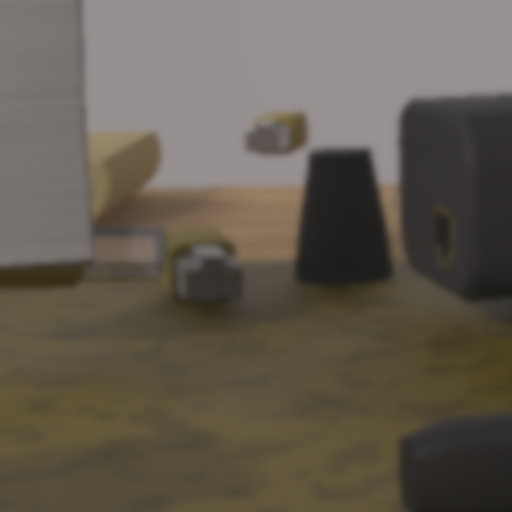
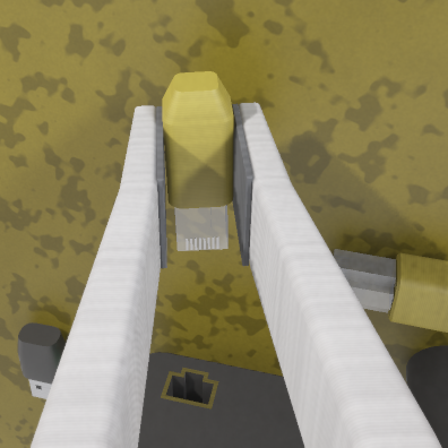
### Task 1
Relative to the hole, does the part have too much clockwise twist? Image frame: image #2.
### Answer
No.
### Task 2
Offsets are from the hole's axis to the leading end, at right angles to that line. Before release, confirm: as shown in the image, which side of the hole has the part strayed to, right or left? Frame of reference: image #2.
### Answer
Right
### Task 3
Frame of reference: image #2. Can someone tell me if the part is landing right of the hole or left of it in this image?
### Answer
It's landing right of it.
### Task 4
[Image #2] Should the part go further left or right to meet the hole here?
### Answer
left
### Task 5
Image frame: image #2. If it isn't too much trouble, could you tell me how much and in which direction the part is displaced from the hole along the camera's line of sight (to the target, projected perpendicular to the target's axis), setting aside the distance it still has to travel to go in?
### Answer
1 mm toward the camera
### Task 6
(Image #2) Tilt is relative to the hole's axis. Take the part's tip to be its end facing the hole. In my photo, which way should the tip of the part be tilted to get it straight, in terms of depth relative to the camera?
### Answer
Toward the camera
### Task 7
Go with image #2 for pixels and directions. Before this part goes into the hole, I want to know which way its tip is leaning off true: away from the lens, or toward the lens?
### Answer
Away from the lens
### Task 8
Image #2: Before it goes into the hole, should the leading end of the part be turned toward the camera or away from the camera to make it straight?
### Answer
toward
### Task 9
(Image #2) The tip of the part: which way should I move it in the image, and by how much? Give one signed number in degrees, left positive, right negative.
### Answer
2°
